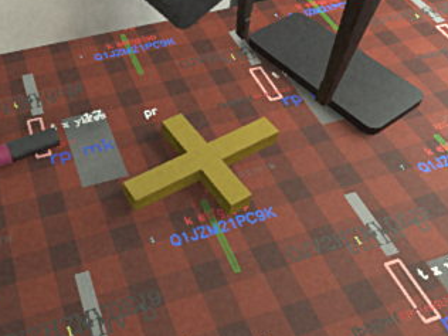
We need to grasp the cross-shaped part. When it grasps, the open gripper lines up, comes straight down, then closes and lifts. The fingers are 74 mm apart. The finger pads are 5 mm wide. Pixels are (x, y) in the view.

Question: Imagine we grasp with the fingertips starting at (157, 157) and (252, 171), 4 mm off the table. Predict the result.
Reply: It's held firmly, and lifts cleanly.
